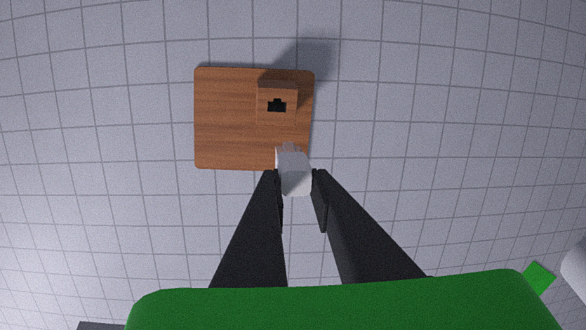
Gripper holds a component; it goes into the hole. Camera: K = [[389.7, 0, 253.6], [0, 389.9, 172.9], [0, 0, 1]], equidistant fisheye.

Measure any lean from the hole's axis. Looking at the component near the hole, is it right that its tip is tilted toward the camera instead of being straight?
No
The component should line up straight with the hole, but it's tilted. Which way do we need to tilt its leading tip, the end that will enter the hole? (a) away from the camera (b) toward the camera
b
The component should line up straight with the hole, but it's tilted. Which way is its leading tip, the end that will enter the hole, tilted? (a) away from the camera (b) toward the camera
a
